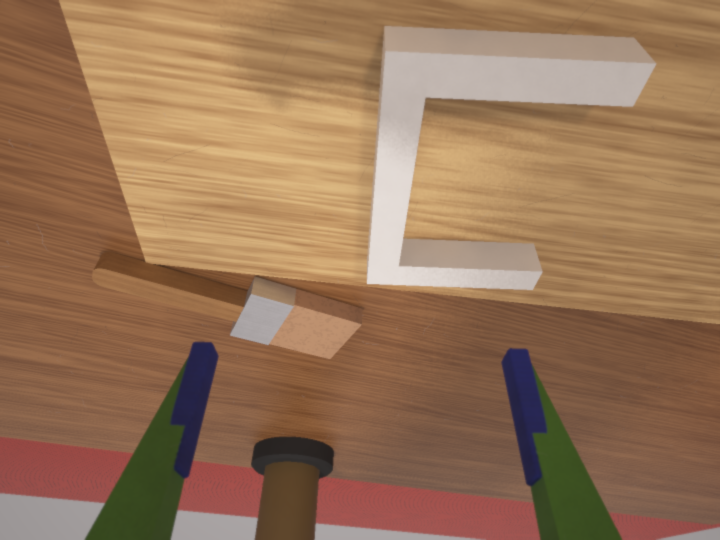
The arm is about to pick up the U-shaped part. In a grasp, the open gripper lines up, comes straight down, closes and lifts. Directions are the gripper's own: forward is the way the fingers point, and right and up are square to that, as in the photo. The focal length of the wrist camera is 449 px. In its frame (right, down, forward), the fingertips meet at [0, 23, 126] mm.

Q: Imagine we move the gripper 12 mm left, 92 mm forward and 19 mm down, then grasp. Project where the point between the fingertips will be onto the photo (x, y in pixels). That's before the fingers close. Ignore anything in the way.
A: [336, 190]

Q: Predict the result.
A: It's held firmly, and lifts cleanly.
